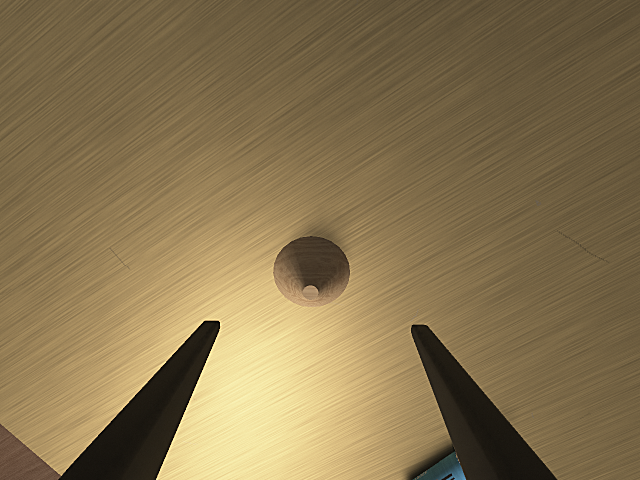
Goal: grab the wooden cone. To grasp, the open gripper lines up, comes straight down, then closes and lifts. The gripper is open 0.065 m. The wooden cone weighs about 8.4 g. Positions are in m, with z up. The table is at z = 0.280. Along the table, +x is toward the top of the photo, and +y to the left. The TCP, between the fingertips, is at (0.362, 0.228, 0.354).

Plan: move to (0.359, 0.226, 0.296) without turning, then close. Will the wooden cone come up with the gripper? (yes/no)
no

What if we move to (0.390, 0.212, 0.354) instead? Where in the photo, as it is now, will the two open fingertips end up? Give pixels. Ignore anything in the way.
(263, 247) and (468, 251)

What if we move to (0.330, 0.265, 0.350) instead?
(134, 392) and (305, 395)
